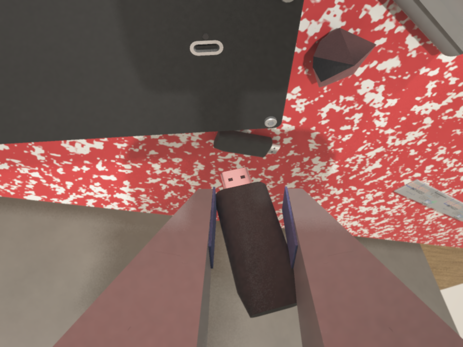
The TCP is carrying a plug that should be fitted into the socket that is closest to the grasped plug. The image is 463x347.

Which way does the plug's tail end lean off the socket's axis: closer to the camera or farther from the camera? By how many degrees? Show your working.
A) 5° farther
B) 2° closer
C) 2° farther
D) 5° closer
Leading end at (233, 171)
30 mm back along its center line: (263, 269)
If it were straight, that would be at (243, 271)
The difference has a component of 1.1 px farther from the camera
At about 1.24 px/mm, that's 1.1 / 1.24 = 0.9 mm
Its tail end leans asin(0.9 / 30) = 2° that way, so its leading end points closer to the camera
Final answer: C
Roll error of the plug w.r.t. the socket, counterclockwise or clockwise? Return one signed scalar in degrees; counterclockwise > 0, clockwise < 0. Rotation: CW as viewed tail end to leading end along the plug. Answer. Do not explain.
1
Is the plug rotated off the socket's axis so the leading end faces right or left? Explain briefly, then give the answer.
Leading end at (233, 171)
30 mm back along its center line: (263, 269)
If it were straight, that would be at (243, 271)
The difference has a component of 20.3 px right
At about 4.06 px/mm, that's 20.3 / 4.06 = 5.0 mm
Its tail end leans asin(5.0 / 30) = 10° that way, so its leading end points left
Final answer: Left
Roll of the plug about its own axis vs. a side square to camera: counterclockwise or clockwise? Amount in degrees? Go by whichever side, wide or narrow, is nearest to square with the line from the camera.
9° clockwise
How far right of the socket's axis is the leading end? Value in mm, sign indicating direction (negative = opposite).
5.7
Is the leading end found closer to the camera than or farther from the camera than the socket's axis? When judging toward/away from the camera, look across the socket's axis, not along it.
Farther
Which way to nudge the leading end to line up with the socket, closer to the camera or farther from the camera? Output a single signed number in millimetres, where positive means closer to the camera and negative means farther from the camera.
13.7
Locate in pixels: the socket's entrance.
(206, 48)
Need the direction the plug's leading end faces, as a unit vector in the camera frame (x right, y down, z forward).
[-0.24, -0.82, 0.53]
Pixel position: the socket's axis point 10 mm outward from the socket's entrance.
(207, 66)
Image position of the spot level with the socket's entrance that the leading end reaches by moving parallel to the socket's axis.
(225, 79)
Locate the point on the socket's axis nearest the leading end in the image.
(211, 143)
